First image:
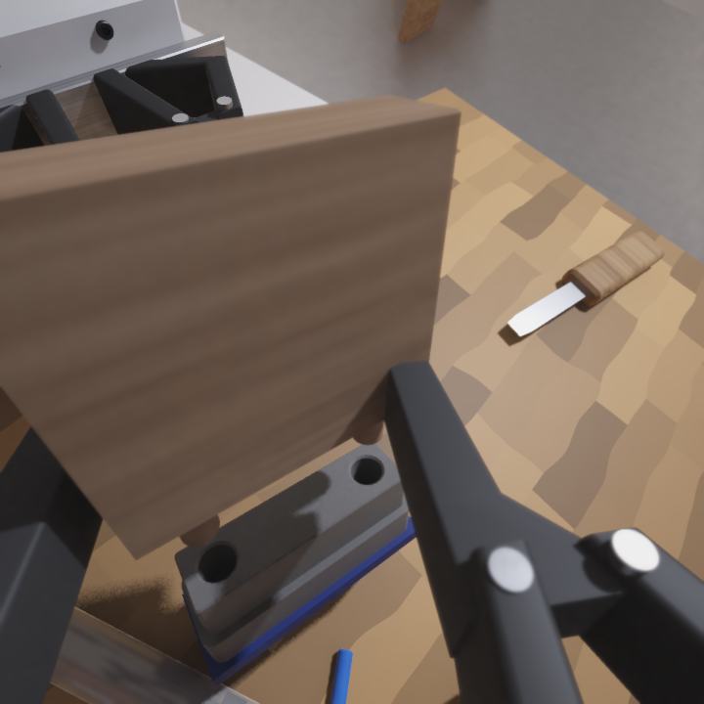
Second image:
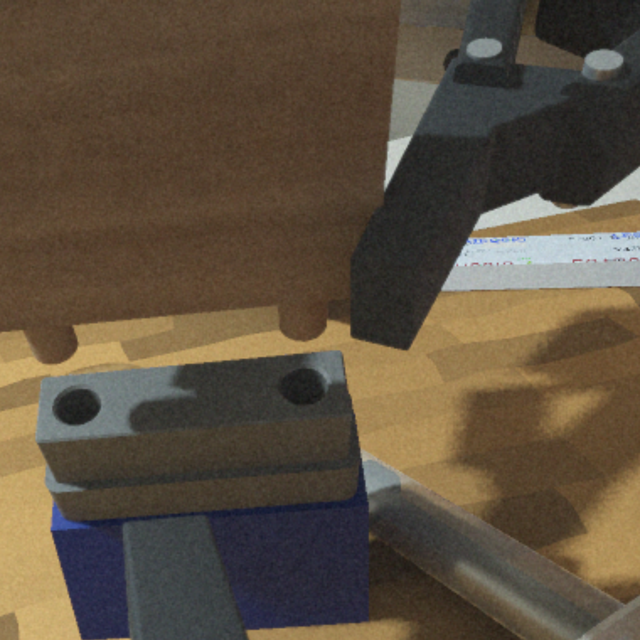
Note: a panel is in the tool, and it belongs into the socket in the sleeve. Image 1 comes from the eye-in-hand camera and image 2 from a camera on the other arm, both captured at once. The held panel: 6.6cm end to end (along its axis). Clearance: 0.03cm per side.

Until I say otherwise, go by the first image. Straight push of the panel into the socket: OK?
Yes. It's lined up and straight, so guide it straight in.

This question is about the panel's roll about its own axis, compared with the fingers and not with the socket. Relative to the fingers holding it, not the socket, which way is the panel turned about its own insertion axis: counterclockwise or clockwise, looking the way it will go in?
Counterclockwise
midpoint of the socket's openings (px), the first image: (298, 511)
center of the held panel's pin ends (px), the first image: (291, 476)
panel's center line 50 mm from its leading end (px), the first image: (250, 264)
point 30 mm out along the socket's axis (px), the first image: (282, 427)
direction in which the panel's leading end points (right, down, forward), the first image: [0.02, 0.77, 0.64]
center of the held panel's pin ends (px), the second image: (178, 337)
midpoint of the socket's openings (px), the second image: (189, 394)
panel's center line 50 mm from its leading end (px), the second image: (113, 23)
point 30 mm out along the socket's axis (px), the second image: (162, 265)
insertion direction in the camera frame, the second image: [0.11, 0.52, 0.84]
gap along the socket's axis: 14.3 mm
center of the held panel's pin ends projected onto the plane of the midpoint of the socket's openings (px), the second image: (189, 393)
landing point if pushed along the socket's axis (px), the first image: (298, 512)
